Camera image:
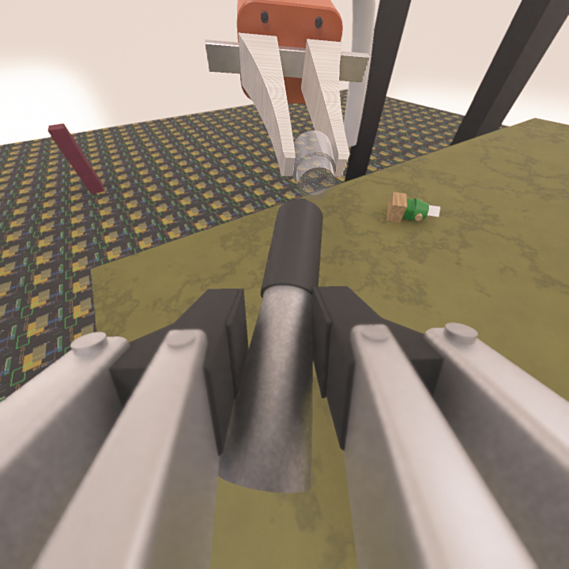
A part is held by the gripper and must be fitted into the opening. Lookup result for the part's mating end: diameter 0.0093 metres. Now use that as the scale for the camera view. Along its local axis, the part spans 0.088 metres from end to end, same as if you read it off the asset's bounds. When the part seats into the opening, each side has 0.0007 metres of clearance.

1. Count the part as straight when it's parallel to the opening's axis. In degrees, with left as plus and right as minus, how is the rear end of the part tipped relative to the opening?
+9°
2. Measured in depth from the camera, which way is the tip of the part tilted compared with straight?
Away from the camera
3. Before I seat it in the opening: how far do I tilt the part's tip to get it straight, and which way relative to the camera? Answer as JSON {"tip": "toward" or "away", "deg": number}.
{"tip": "toward", "deg": 3}
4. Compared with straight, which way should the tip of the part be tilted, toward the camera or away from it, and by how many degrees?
Toward the camera, 3°
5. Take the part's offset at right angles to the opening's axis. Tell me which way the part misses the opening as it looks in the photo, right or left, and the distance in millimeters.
Left, 7.3 millimeters
